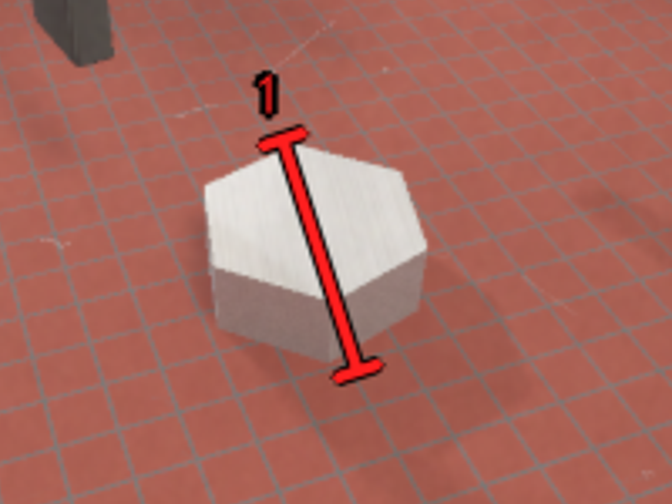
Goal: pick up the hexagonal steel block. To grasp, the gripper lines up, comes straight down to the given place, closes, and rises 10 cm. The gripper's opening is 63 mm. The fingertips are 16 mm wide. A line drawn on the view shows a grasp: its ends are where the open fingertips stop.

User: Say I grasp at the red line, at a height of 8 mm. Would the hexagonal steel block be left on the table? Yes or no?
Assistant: No
